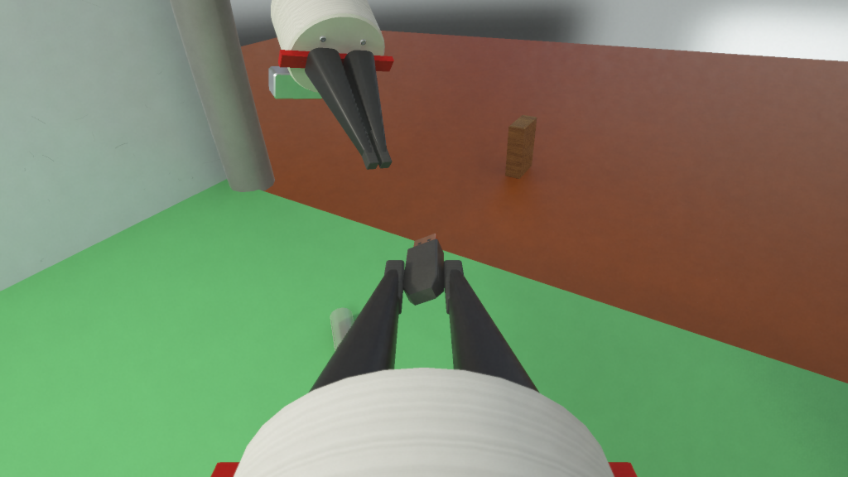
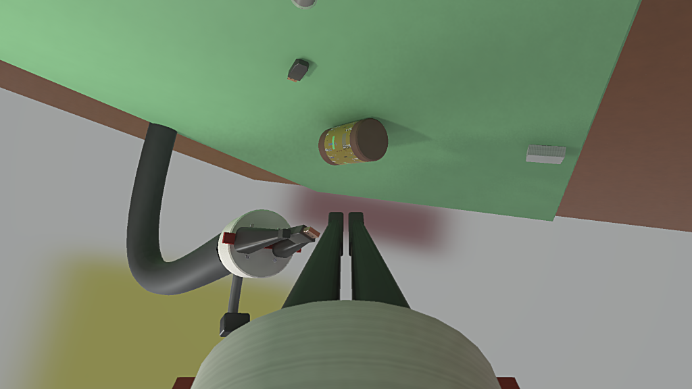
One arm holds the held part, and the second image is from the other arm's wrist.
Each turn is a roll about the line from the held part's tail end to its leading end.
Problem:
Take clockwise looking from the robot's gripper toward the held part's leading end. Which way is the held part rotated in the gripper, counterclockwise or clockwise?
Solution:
Counterclockwise

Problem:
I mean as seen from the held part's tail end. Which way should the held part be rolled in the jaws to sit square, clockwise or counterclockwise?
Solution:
Clockwise
